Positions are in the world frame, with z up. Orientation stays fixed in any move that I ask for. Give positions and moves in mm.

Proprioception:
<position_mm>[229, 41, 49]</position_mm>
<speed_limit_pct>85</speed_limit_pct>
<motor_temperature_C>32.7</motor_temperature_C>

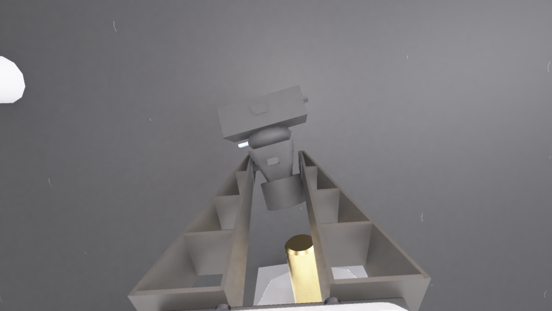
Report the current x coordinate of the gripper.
229 mm

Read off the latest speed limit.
85%
